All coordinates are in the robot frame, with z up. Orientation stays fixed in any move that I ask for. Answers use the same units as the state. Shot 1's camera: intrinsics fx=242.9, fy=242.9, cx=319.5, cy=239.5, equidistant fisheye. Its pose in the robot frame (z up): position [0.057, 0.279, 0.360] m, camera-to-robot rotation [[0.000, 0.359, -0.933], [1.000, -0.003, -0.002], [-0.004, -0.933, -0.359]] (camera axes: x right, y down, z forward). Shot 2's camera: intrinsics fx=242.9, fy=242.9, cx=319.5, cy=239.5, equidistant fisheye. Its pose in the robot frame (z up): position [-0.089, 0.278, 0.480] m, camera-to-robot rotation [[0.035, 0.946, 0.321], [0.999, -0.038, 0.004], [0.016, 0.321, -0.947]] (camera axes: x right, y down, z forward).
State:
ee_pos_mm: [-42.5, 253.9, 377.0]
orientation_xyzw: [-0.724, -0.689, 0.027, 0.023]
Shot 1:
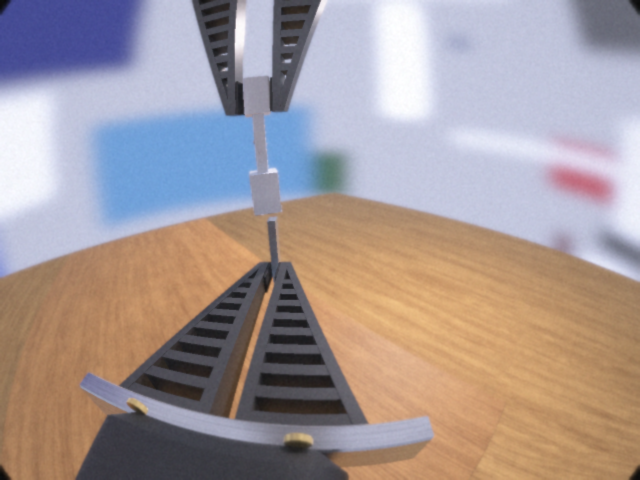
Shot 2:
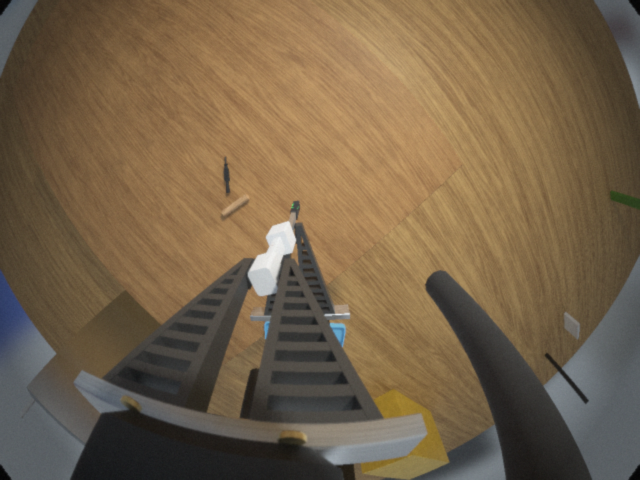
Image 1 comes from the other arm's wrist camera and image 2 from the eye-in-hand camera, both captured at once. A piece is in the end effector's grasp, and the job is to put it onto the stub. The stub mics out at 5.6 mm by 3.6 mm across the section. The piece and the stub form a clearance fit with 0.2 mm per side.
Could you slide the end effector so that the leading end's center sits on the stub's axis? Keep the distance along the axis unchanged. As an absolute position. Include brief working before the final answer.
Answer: Now at [-42.5, 253.9, 377.0]
Move by [2.3, 2.4, -0.2]
x: -42.5 + 2.3 = -40.2
y: 253.9 + 2.4 = 256.3
z: 377.0 - 0.2 = 376.8
So: [-40.2, 256.3, 376.8]

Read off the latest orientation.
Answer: [-0.724, -0.689, 0.027, 0.023]
